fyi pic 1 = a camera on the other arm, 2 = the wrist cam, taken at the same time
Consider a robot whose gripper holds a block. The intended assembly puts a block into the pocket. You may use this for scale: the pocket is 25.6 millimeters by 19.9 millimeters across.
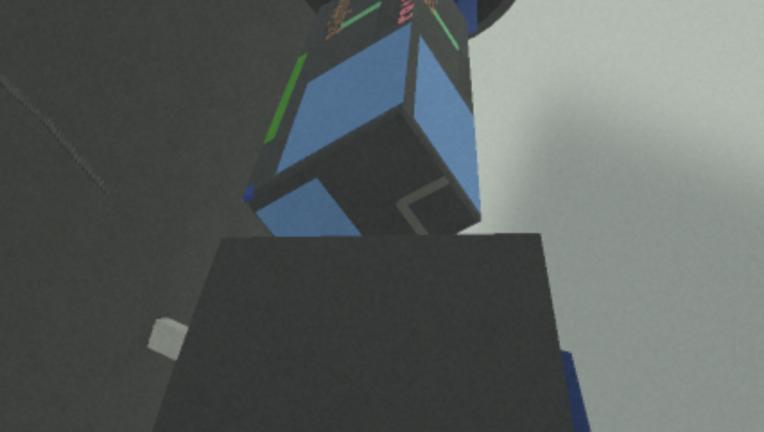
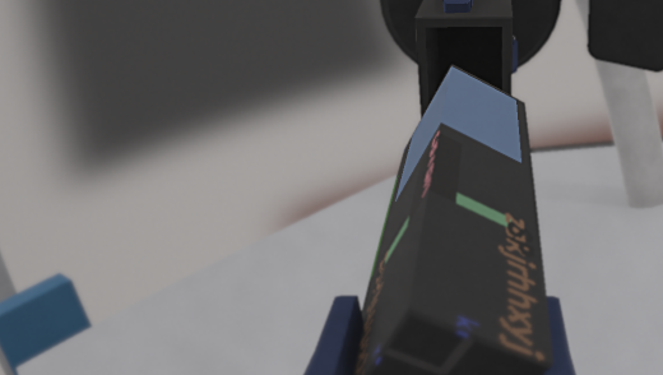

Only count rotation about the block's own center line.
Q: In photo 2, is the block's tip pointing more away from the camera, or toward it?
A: away

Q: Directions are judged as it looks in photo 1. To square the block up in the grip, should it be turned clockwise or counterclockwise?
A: clockwise

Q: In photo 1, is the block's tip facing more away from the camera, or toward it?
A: toward
